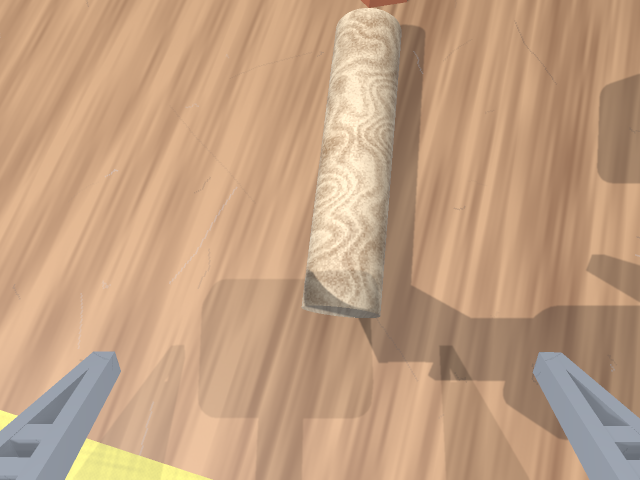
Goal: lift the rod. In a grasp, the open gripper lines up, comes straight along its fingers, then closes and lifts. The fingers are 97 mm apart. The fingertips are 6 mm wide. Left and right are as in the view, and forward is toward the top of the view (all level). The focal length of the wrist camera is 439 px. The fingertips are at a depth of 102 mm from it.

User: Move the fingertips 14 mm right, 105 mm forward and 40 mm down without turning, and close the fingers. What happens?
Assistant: The fingers miss it, and close on air.

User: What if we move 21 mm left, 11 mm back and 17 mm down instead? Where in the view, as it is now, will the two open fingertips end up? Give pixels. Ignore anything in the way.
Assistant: (63, 403) and (430, 404)

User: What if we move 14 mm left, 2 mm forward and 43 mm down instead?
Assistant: (135, 356) and (431, 357)

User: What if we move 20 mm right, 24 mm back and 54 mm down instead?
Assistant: (241, 436) and (531, 438)

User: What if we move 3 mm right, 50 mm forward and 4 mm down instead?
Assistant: (159, 173) and (515, 172)

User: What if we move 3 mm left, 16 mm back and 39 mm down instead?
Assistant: (159, 414) and (473, 415)
